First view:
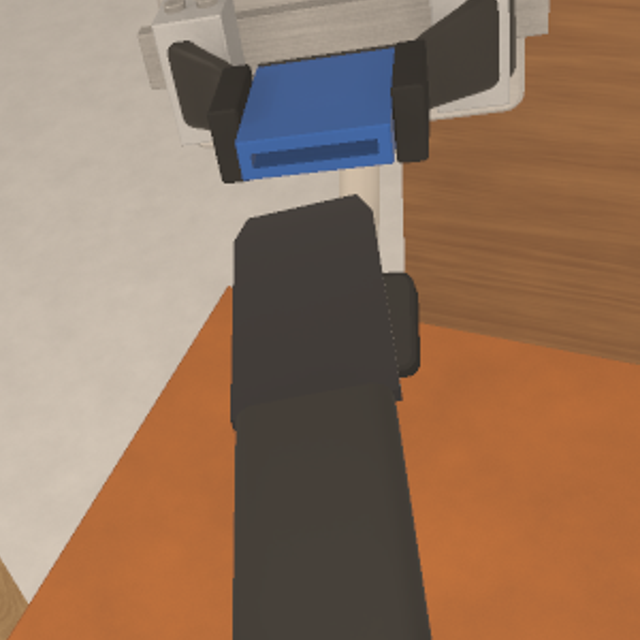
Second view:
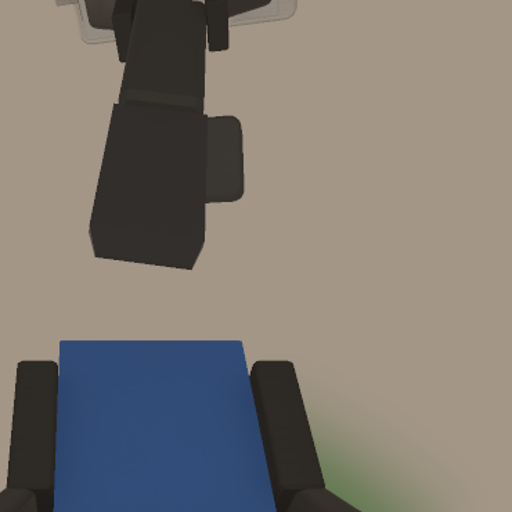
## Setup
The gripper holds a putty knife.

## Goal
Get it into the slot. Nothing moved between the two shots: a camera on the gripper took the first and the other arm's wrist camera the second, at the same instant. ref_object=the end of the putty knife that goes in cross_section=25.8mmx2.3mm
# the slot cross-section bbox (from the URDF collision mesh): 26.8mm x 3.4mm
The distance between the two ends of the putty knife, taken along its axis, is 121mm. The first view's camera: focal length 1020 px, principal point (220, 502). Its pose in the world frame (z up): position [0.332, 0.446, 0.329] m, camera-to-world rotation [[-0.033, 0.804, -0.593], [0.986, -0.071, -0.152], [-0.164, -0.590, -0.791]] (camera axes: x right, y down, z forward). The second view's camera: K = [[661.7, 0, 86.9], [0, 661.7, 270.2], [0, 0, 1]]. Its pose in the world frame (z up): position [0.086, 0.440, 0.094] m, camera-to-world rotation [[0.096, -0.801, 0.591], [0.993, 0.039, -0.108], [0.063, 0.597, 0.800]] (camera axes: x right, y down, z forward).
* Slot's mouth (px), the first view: (313, 154)
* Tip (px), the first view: (302, 208)
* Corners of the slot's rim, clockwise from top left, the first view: (249, 154), (377, 138), (379, 153), (252, 168)
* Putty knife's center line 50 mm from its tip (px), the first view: (313, 376)
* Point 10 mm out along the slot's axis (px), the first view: (309, 178)
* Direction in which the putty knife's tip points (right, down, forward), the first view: [0.02, -0.72, 0.70]
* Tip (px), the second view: (143, 261)
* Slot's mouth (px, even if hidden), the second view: (148, 354)
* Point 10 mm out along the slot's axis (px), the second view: (145, 312)
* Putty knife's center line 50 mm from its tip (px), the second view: (158, 129)
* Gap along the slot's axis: 27 mm
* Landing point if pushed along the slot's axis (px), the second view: (151, 364)
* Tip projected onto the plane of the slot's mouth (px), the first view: (315, 138)
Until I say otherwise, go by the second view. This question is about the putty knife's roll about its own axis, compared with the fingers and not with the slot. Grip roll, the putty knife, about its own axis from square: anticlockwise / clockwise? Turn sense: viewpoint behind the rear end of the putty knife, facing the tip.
Anticlockwise
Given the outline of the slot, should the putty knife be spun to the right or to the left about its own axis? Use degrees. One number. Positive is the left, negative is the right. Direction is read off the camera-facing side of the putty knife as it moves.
3
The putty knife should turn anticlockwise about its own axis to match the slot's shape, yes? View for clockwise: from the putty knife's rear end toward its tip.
No
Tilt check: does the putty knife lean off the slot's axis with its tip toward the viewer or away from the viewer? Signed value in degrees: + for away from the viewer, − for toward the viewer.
-1
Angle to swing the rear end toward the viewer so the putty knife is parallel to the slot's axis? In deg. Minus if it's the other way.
1
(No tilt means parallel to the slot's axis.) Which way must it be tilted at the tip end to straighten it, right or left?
right
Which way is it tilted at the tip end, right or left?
left
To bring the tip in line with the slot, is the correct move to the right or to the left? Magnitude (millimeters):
0 mm
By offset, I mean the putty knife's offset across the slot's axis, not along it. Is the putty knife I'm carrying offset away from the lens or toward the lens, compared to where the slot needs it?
It's offset away from the lens.
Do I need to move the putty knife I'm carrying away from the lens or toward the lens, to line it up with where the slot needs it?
I need to move it toward the lens.
